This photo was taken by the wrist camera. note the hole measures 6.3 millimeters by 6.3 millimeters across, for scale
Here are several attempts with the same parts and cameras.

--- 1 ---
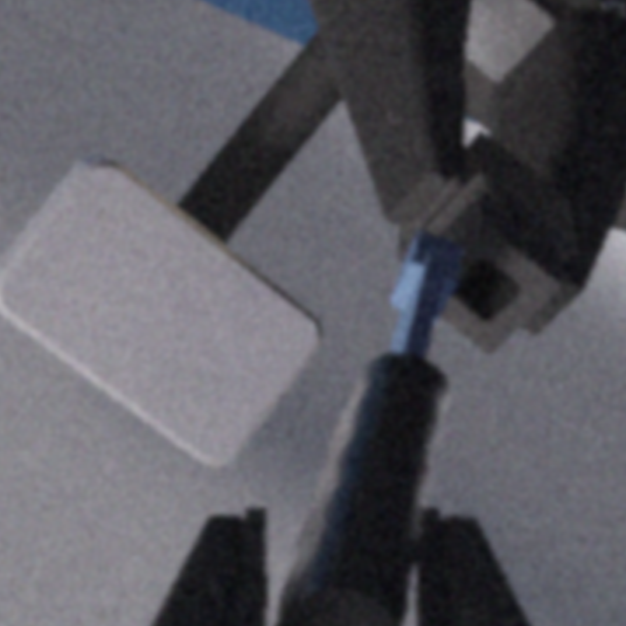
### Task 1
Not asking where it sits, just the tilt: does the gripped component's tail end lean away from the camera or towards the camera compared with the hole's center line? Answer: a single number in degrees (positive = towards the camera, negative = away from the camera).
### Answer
4

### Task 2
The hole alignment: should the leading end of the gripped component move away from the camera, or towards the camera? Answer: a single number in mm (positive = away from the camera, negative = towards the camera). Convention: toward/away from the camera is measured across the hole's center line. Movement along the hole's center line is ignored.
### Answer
4.3

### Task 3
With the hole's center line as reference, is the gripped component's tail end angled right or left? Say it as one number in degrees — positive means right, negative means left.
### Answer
-4

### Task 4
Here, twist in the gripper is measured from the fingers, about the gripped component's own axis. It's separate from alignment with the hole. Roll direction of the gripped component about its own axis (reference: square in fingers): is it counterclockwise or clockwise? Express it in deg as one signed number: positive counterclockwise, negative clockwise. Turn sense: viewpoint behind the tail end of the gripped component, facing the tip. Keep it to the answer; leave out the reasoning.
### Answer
-23

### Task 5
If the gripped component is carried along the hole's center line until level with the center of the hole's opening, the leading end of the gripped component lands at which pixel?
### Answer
(433, 255)

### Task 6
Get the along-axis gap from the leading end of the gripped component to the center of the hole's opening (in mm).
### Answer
0.5 mm

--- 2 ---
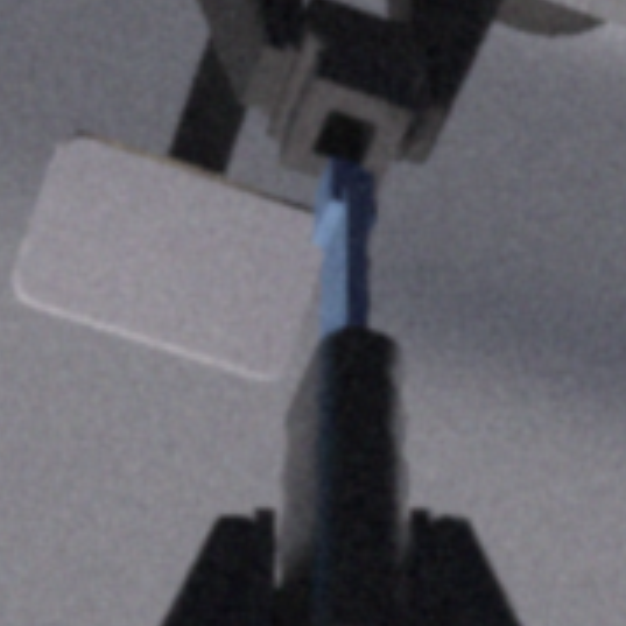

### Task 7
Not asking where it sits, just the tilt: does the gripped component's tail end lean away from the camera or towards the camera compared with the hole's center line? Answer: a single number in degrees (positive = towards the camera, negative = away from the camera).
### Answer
0

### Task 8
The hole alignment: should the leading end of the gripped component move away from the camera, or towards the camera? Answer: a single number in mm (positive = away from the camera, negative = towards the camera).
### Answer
0.2

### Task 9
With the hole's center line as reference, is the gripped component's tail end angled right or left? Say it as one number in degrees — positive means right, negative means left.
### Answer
0

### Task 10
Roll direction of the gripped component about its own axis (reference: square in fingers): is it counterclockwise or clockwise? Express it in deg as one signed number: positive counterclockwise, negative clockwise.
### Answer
-21

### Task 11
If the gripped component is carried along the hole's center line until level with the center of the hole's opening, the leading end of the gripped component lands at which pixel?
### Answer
(345, 137)

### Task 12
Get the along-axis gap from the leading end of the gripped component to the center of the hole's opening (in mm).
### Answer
11.8 mm

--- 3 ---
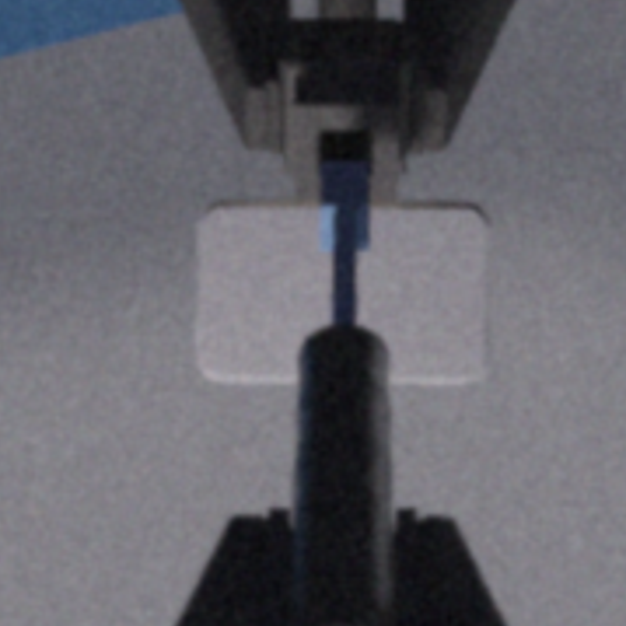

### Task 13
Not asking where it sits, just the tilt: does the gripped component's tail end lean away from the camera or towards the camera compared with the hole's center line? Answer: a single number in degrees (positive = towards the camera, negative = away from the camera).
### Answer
0

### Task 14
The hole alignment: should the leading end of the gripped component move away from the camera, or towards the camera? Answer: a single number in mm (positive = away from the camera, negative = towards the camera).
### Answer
0.0

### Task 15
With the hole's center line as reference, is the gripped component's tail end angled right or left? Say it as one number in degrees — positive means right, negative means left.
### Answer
0

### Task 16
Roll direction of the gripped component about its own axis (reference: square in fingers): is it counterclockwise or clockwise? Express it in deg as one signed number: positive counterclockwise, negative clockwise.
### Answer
0

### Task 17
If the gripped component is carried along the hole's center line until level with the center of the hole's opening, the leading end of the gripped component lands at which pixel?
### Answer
(345, 154)

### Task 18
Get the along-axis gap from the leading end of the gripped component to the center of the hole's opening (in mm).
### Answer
7.3 mm

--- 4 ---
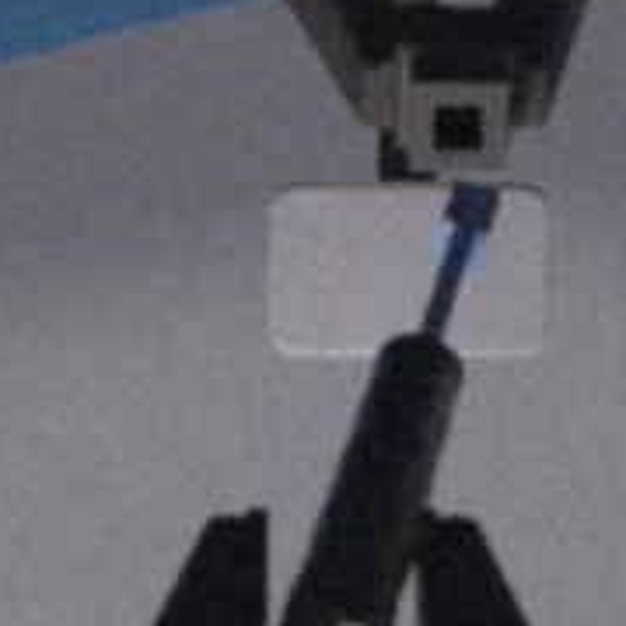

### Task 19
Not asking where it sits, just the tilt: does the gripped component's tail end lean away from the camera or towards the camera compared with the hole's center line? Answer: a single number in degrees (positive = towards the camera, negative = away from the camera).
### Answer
4

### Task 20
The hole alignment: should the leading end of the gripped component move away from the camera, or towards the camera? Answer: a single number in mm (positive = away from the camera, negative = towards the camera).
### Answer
3.5

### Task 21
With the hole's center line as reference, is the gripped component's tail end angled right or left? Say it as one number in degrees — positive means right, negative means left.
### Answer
-11

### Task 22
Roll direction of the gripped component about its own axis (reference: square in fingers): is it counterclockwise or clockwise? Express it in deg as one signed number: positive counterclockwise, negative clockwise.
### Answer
-14

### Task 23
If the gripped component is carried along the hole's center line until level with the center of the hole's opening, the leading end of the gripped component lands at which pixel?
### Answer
(459, 102)

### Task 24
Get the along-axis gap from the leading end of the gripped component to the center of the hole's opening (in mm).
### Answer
27.5 mm

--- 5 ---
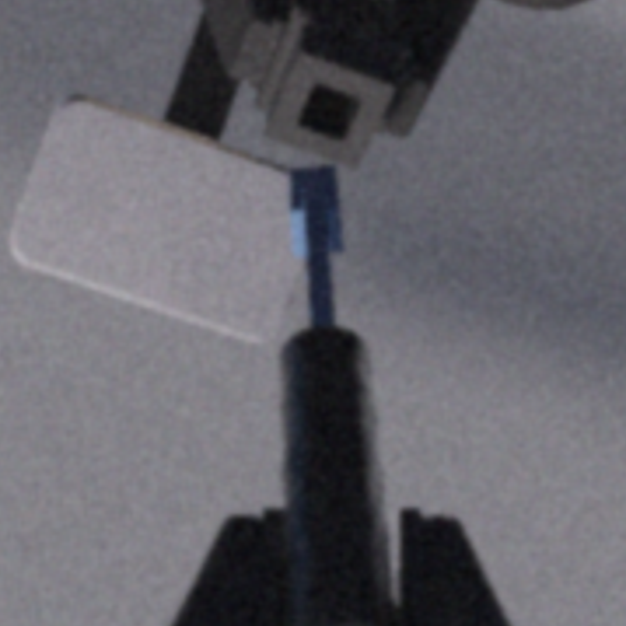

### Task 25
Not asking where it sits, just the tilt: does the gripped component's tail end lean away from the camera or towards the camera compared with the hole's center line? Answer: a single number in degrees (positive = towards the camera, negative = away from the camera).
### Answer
2

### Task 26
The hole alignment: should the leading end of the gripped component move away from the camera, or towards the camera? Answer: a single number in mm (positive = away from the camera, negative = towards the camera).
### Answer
0.0

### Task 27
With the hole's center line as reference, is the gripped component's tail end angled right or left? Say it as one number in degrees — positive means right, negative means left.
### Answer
3

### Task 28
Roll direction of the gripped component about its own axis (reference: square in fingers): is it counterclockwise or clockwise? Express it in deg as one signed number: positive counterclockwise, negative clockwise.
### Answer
4

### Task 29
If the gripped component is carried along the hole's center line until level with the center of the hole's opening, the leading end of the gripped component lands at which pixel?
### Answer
(318, 112)

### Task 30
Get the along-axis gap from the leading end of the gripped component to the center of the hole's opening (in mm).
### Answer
19.1 mm
